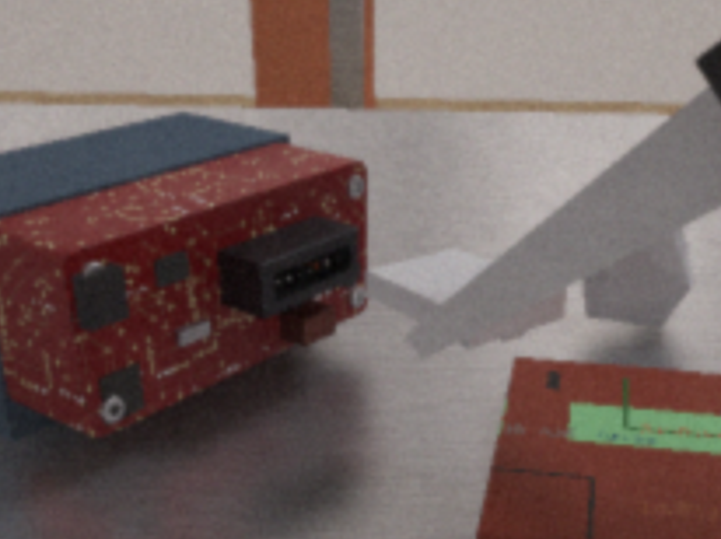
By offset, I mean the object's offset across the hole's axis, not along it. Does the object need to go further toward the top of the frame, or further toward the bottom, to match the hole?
Further toward the bottom
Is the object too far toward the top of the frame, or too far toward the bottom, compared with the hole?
Too far toward the top
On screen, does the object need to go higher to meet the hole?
No
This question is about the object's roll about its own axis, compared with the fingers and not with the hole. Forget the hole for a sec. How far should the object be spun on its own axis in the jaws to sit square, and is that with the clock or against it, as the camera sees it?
7 degrees against the clock
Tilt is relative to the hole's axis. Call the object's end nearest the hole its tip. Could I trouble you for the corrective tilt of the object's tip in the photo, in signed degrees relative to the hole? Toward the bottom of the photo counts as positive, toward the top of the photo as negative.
+6°
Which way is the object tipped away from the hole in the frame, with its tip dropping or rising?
rising
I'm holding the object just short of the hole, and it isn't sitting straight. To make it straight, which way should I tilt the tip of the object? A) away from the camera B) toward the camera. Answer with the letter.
B
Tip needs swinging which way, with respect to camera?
Toward the camera.
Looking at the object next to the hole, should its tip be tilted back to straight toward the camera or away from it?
Its tip should be tilted back toward the camera.
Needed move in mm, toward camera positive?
-3.0 mm
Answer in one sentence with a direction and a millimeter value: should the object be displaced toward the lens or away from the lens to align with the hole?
It should be displaced 3.0 mm away from the lens.
